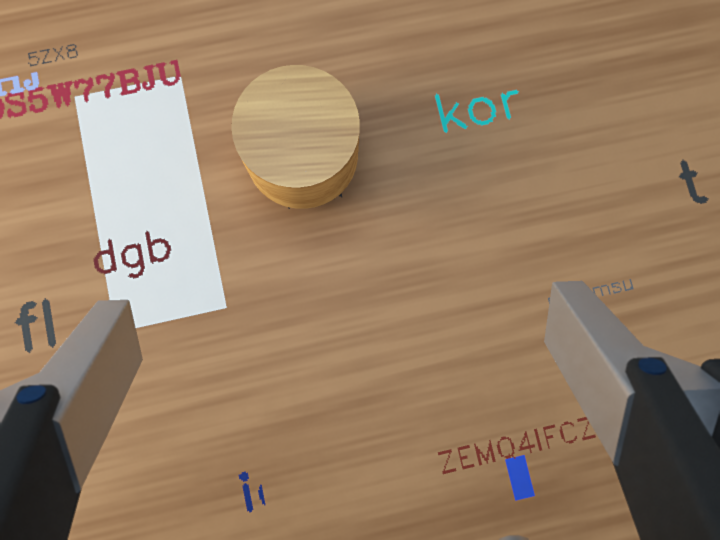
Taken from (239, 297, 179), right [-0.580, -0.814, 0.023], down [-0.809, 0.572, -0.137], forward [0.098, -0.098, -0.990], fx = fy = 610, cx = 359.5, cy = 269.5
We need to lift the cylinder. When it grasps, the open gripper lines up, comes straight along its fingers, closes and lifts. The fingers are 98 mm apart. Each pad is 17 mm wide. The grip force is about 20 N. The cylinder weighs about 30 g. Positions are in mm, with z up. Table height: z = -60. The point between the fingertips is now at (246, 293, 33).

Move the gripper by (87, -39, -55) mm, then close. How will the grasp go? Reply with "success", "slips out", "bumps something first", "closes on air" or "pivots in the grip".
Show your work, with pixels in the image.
Open fingertips: (150, 64) and (433, 55)
Their height above the table: 38 mm
Way in: clear.
Between the pads: nothing. They close 3 mm short of it.
Answer: closes on air
